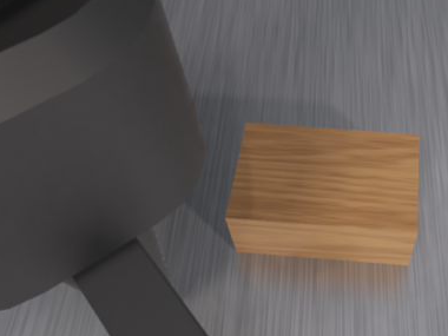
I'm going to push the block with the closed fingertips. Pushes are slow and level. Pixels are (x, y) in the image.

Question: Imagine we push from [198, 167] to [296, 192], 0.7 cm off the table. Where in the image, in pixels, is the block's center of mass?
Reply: [327, 193]

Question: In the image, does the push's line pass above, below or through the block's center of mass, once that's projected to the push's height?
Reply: Through it

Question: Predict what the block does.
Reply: It slides along with almost no turn.
